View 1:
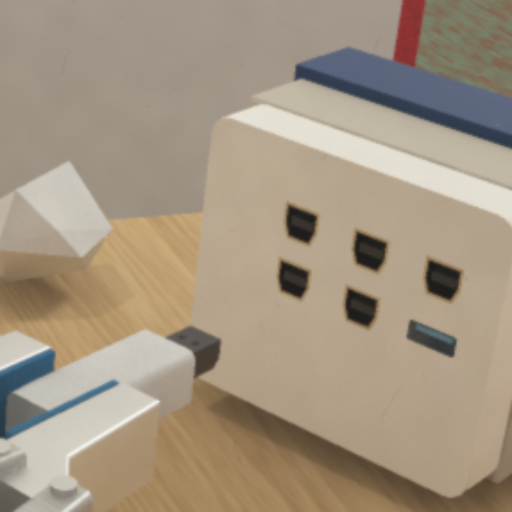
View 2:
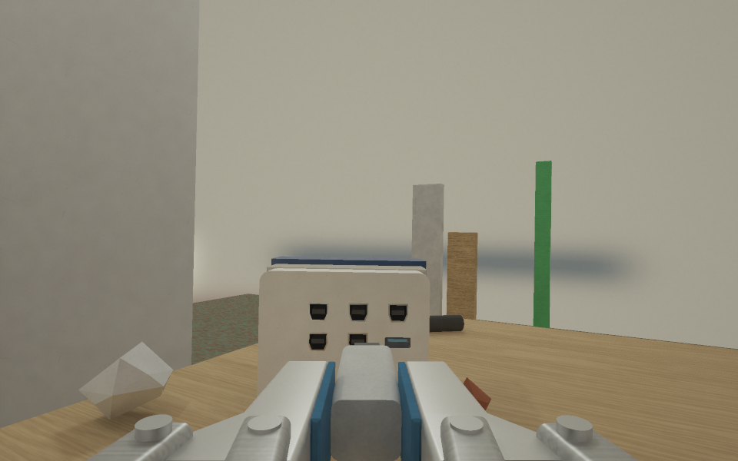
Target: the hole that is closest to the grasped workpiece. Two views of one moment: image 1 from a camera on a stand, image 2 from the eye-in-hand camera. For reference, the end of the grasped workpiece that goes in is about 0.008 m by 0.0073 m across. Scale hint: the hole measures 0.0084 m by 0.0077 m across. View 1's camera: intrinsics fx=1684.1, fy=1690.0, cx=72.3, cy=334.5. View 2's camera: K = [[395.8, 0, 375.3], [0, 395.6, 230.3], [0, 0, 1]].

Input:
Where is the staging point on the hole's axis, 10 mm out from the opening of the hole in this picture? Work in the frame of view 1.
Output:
(344, 264)
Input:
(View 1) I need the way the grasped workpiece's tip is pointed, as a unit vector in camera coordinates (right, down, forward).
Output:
[0.68, -0.30, 0.67]
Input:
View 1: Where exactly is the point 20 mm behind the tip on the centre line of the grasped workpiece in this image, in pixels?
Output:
(140, 379)
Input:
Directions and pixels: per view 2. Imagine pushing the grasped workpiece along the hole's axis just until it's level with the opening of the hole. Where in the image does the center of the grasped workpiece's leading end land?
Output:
(367, 312)
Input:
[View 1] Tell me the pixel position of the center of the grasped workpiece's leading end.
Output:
(204, 347)
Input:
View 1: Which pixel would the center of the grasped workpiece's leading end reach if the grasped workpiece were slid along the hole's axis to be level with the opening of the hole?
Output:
(385, 259)
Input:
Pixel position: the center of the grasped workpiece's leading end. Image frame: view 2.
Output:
(366, 353)
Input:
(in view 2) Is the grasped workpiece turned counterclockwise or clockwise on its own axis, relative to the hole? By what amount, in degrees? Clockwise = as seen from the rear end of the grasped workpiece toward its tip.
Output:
counterclockwise, 0.5°
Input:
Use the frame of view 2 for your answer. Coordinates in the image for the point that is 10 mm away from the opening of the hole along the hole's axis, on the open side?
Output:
(357, 316)
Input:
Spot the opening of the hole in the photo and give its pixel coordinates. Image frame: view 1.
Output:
(369, 252)
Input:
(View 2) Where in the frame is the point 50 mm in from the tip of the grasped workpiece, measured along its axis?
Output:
(366, 430)
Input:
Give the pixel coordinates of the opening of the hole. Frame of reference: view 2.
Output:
(358, 312)
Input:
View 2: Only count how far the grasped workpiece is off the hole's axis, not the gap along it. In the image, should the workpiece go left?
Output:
Yes
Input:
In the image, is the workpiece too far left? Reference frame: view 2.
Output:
No
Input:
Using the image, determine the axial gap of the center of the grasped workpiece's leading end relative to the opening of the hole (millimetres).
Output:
66.1 mm
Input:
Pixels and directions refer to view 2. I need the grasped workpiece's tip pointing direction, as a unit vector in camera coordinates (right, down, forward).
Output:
[-0.02, 0.01, 1.00]
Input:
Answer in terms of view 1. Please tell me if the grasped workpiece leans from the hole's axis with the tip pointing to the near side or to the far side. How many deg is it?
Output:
0.0°
